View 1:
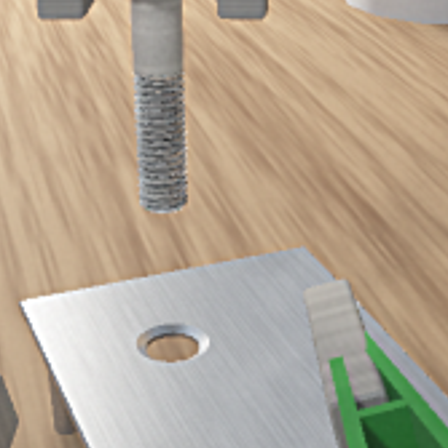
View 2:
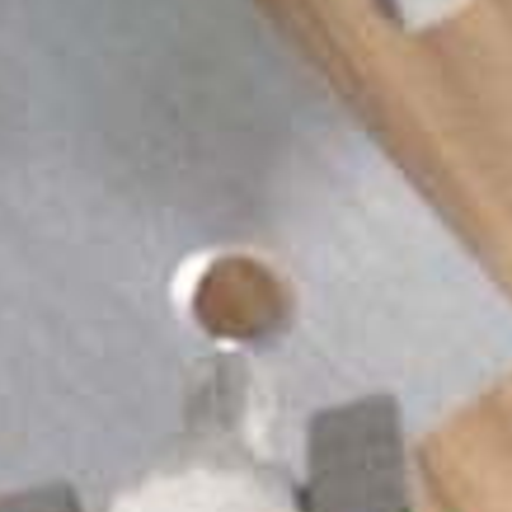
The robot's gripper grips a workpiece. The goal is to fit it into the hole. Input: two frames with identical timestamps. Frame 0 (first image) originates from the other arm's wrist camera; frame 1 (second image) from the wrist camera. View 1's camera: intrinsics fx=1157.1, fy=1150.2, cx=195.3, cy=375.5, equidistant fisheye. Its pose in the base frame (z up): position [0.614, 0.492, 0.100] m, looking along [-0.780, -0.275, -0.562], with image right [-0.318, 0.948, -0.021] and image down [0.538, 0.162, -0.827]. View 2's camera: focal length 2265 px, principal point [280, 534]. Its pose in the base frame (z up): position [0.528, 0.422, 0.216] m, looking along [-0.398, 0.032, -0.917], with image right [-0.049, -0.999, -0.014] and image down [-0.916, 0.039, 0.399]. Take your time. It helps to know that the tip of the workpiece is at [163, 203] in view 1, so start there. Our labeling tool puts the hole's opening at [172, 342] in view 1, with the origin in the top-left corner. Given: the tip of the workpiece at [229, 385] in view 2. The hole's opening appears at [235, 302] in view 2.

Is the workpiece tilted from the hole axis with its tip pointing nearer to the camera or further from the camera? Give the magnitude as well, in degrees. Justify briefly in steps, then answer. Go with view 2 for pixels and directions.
Tip at [229, 385]
20 mm back along its center line: [221, 467]
If it were straight, that would be at [221, 467]
The difference has a component of 0.1 px nearer to the camera
At about 11.1 px/mm, that's 0.1 / 11.1 = 0.0 mm
Its tail end leans asin(0.0 / 20) = 0° that way
So: 0 degrees
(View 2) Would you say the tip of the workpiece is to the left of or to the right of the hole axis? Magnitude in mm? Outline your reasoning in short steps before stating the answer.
Tip at [229, 385], hole at [235, 302]
Gap along the axis ≈ 26.9 mm
Pushed straight in, it lands at [238, 297]
Its miss has a component of 3.2 px to the right
Scale that way ≈ 9.75 px/mm
Offset = 3.2 / 9.75 = 0.3 mm
So: 0.3 mm right
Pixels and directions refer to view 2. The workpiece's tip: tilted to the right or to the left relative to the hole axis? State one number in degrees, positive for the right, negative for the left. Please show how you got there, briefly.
Tip at [229, 385]
20 mm back along its center line: [221, 467]
If it were straight, that would be at [221, 467]
The difference has a component of 0.0 px to the left
At about 11.97 px/mm, that's 0.0 / 11.97 = 0.0 mm
Its tail end leans asin(0.0 / 20) = 0° that way
So: 0
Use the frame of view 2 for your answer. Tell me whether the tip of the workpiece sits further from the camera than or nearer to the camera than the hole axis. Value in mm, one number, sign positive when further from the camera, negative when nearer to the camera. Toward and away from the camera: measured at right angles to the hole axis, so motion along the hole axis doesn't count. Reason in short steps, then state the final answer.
View 2: tip at [229, 385], hole at [235, 302]
View 1: tip at [163, 203], hole at [172, 342]
Let g be the gap along the axis, d the offset away from view 2's camera, and s the offset to the right in view 2
s ≈ 0.3 mm
In view 2 it looks 7.6 mm out along the axis: 0.31 g + 0.95 d = 7.6
In view 1 it looks 22.5 mm out along the axis: 0.84 g + 0.47 d + 0.27 s = 22.5
Solving: g = 27.2 mm, d = -0.9 mm
So: -0.9
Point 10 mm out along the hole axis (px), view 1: [170, 292]
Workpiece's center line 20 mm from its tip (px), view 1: [159, 87]
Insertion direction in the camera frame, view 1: [0.02, 0.83, 0.56]
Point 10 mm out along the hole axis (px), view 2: [231, 333]
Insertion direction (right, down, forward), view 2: [0.01, -0.40, 0.92]
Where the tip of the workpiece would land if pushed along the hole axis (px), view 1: [169, 343]
